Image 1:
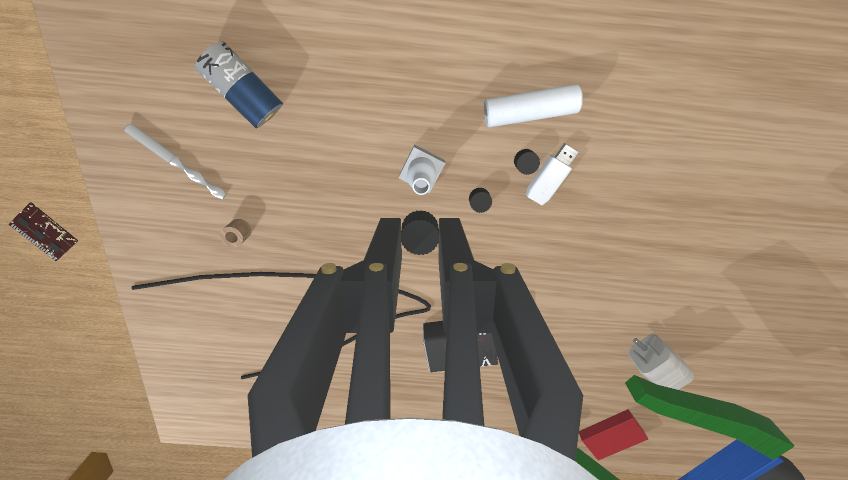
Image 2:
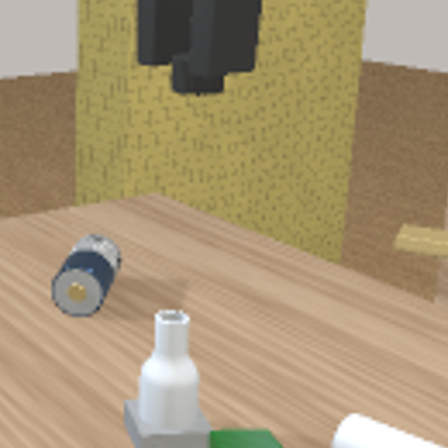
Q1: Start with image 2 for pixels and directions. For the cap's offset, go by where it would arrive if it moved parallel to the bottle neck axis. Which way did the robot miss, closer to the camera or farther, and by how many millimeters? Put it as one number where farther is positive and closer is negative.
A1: +3 mm

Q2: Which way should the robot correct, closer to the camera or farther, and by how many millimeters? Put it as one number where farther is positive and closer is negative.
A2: -3 mm

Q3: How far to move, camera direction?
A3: 3 mm toward the camera.

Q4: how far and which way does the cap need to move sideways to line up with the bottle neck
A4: 4 mm left

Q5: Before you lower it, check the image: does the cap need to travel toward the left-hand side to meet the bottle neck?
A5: Yes
